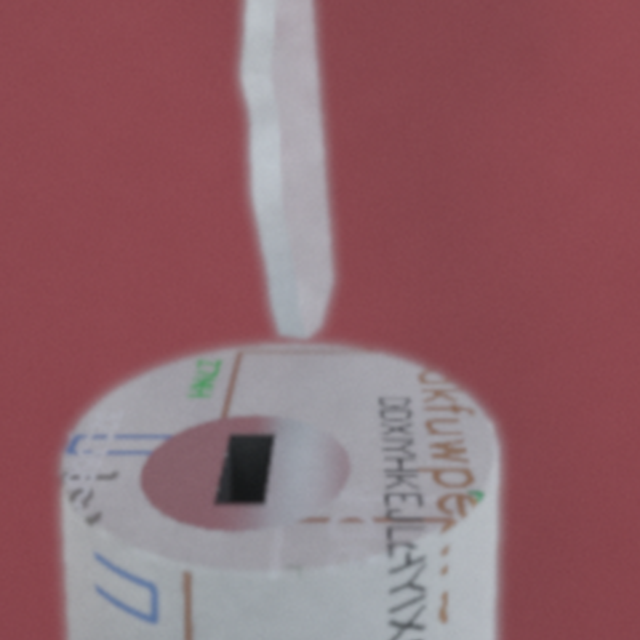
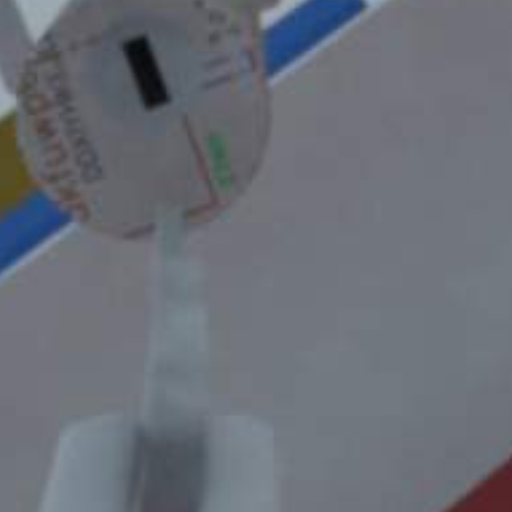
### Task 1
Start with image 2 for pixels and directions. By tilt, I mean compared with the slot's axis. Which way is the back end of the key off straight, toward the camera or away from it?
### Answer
Toward the camera, by 2°.

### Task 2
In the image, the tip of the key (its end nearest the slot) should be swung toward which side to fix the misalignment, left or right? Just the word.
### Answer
right

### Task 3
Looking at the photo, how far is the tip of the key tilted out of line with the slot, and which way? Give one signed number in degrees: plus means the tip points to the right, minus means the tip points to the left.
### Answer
-3°

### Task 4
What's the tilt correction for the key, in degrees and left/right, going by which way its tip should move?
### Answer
3° right

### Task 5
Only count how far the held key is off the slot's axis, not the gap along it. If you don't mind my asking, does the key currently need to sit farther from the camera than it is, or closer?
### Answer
closer

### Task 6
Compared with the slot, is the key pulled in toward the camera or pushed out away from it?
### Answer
Pushed out

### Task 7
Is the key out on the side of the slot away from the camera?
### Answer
Yes

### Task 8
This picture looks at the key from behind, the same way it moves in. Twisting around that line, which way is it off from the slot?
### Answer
Clockwise.

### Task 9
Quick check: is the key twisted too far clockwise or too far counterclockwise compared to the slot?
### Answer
clockwise

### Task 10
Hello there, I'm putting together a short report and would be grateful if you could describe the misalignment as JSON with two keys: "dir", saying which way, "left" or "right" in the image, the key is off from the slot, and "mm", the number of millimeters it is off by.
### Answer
{"dir": "right", "mm": 6.3}

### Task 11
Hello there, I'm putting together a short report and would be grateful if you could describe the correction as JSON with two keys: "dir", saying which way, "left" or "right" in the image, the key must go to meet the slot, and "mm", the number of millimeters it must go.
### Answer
{"dir": "left", "mm": 6.3}

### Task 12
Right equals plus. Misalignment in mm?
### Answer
6.3 mm
